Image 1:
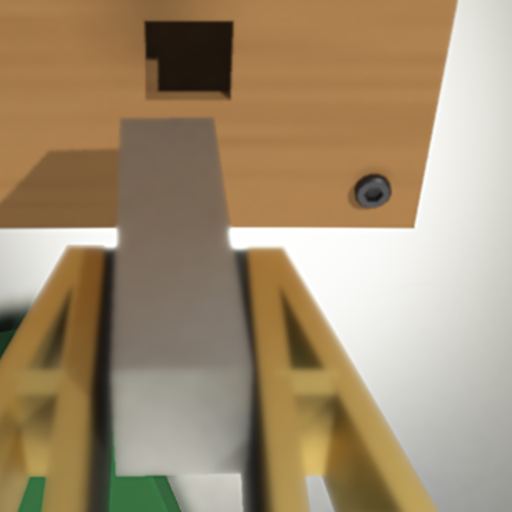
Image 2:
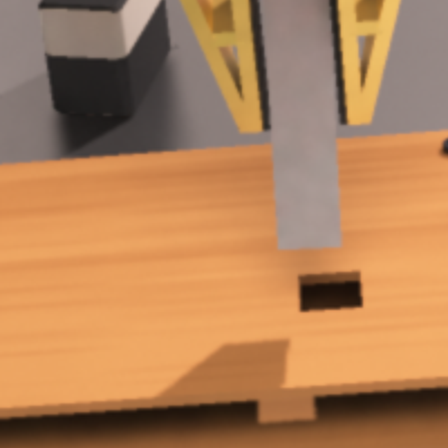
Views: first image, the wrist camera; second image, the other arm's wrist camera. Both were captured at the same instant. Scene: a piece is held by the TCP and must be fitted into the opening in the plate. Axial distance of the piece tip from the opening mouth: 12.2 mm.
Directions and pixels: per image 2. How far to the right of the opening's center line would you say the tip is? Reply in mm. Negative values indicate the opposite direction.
-2

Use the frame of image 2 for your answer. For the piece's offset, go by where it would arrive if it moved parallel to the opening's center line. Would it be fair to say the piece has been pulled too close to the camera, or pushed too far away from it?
pulled

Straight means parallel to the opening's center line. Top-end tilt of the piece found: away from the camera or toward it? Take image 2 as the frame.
The top end is tilted 8° away from the camera.

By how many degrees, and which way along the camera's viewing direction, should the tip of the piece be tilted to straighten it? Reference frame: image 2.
8° away from the camera

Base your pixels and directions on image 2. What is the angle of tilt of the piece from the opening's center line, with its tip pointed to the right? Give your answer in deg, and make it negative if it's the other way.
-2

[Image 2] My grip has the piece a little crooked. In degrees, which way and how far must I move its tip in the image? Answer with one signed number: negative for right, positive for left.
-2°
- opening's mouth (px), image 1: (188, 61)
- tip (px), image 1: (167, 160)
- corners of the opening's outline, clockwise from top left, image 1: (143, 20), (234, 20), (230, 100), (145, 100)
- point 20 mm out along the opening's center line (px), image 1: (190, 175)
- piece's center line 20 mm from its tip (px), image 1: (173, 271)
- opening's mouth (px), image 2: (330, 291)
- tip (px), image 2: (309, 234)
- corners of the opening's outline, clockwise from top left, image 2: (298, 275), (360, 270), (363, 307), (299, 312)
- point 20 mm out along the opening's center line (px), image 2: (319, 170)
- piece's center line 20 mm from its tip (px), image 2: (301, 98)
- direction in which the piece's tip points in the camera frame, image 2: [0.06, 0.95, 0.32]
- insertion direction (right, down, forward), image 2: [0.09, 0.89, 0.45]
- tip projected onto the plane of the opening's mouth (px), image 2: (316, 307)
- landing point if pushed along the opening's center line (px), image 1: (168, 93)
